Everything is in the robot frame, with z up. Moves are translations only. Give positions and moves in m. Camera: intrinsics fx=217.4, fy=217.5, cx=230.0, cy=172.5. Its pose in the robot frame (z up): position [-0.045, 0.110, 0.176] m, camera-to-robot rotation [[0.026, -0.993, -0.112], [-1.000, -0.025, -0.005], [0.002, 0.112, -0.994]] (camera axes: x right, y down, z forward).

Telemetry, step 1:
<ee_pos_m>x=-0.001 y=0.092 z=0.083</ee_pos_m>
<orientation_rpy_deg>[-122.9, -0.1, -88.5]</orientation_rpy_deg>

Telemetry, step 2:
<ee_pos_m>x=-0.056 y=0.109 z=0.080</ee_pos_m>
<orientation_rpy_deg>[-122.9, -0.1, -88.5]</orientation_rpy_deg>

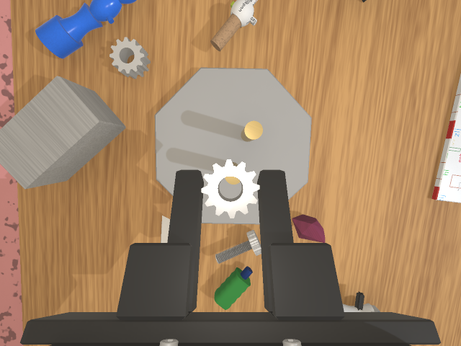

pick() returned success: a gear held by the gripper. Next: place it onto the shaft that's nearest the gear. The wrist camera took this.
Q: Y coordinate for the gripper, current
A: 0.109 m

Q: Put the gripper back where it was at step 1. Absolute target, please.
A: x=-0.001 y=0.092 z=0.083

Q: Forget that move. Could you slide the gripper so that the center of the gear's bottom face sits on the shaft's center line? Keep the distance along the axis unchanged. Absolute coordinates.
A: x=-0.053 y=0.107 z=0.080

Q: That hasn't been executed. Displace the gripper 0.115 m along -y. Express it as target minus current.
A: x=0.000 y=-0.115 z=0.000

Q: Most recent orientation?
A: [-122.9, -0.1, -88.5]
